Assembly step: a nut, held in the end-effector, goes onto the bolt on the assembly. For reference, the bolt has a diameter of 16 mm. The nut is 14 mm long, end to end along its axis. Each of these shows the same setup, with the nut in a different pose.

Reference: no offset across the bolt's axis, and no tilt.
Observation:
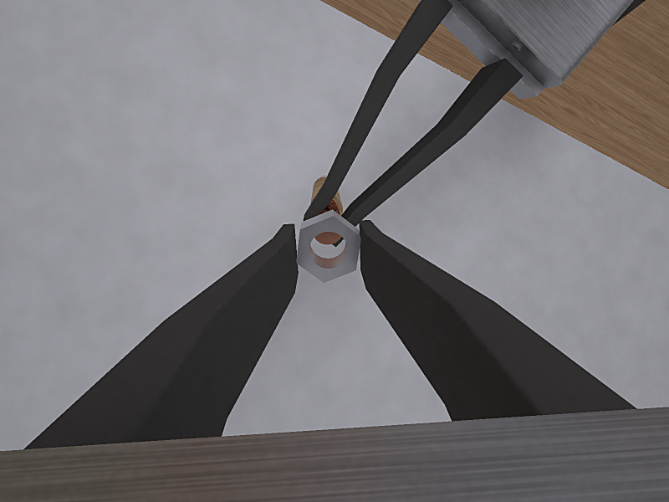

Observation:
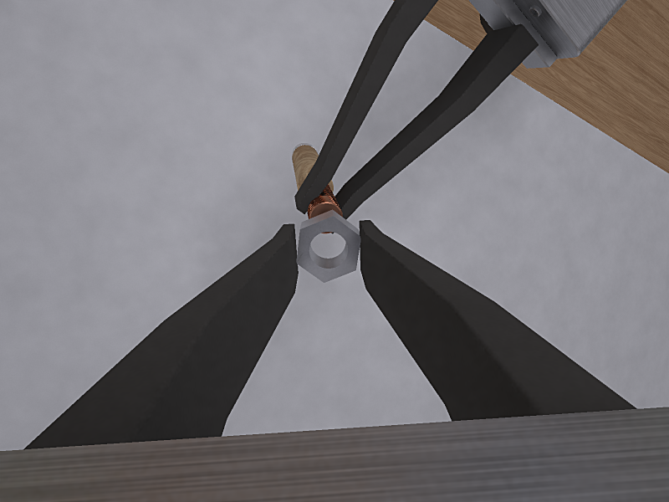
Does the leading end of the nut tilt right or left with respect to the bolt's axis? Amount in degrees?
right, 4°

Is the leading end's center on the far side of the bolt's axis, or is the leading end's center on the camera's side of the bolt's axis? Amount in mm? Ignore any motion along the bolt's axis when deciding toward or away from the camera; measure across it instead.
far side, 8.3 mm

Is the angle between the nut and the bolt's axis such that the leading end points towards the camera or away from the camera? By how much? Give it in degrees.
away, 8°
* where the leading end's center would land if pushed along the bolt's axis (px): [326, 235]

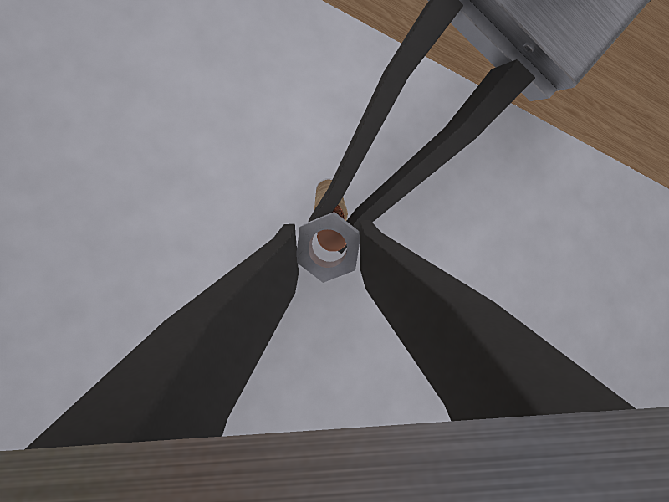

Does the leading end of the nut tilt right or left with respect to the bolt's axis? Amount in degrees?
right, 4°

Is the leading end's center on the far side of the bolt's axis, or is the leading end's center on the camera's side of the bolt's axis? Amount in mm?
camera's side, 0.5 mm

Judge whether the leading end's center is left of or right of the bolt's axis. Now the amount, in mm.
left, 1.8 mm

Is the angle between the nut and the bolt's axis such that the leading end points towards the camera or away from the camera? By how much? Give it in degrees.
away, 9°
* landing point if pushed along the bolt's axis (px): [329, 236]

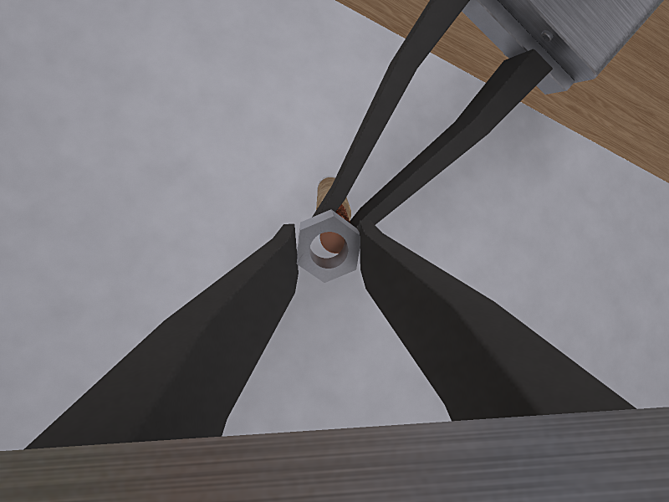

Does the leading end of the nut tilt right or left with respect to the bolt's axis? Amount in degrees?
left, 3°

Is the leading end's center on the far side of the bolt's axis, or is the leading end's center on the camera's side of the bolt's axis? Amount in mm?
far side, 0.1 mm

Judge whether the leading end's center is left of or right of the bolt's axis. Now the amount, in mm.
left, 4.8 mm

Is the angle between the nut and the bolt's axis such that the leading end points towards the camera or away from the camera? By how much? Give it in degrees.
towards, 1°
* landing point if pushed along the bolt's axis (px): [326, 239]

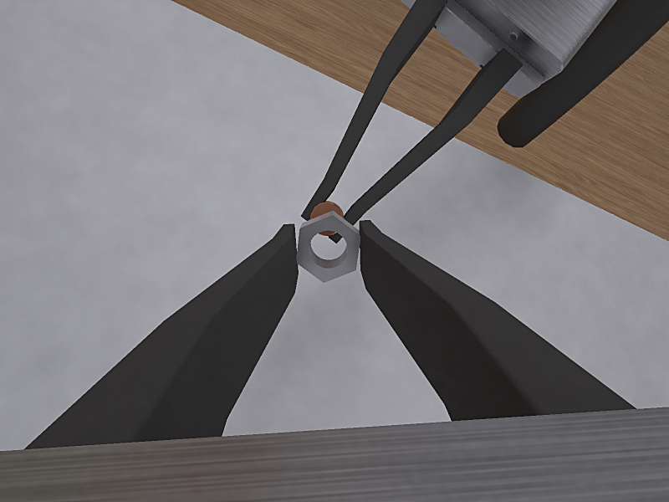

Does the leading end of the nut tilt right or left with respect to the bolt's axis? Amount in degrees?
right, 1°

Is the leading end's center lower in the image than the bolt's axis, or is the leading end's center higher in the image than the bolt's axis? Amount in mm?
lower, 10.6 mm

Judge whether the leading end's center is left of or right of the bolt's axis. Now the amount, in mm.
right, 0.7 mm

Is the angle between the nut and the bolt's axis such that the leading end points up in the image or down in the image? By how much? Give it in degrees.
up, 9°
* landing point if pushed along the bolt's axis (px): [328, 241]

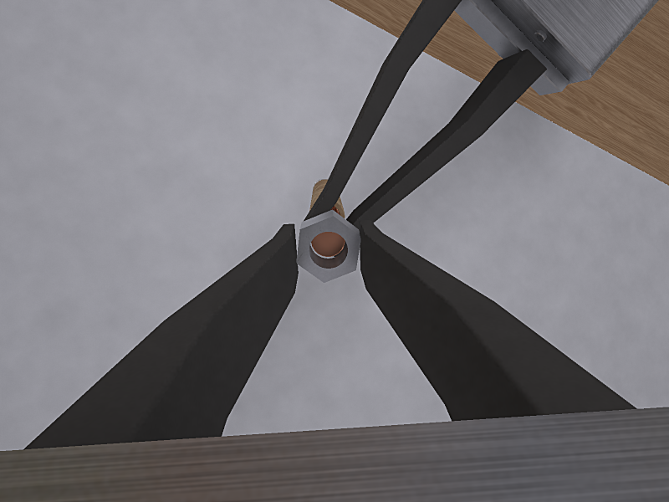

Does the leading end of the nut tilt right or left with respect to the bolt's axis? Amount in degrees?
0°

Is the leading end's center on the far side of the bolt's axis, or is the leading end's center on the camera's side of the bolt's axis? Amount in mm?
far side, 0.1 mm

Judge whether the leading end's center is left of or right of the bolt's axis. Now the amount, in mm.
left, 0.1 mm

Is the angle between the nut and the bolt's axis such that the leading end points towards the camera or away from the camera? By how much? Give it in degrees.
0°
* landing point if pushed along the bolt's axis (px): [328, 241]

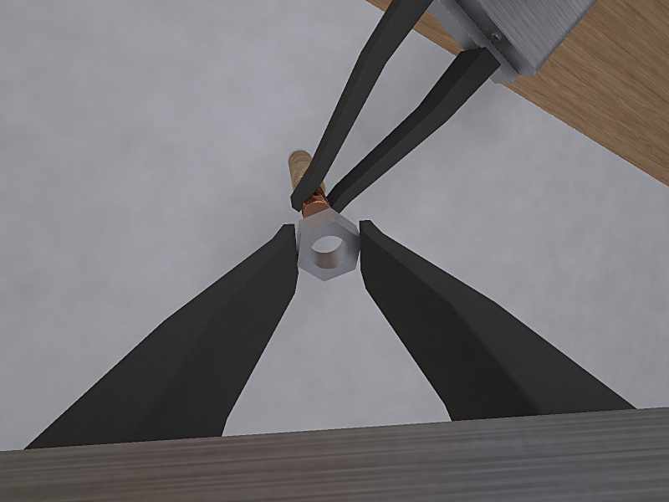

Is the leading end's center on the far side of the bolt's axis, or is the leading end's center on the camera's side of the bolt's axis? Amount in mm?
0.0 mm

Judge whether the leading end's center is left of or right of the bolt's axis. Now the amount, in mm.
right, 0.1 mm

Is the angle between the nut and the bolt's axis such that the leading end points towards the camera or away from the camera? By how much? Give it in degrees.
towards, 7°
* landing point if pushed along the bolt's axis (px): [318, 215]

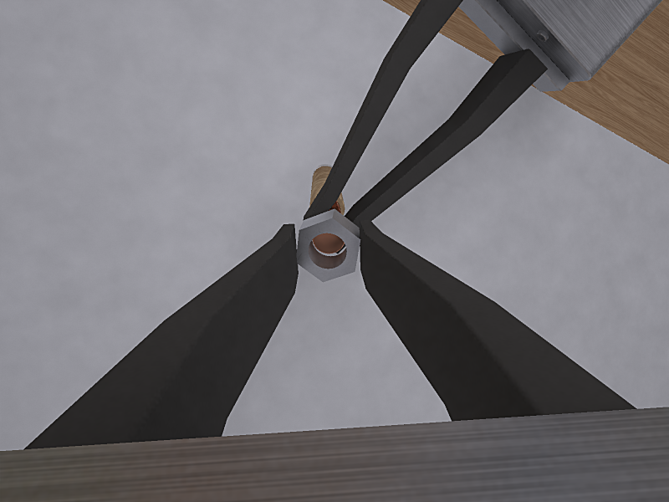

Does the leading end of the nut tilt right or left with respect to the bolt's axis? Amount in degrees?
right, 6°

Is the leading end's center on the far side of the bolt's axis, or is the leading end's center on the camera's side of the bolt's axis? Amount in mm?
camera's side, 1.5 mm

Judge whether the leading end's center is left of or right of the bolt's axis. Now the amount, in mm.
right, 0.5 mm

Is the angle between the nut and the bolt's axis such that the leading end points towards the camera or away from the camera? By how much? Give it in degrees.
towards, 1°
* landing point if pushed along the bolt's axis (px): [329, 235]
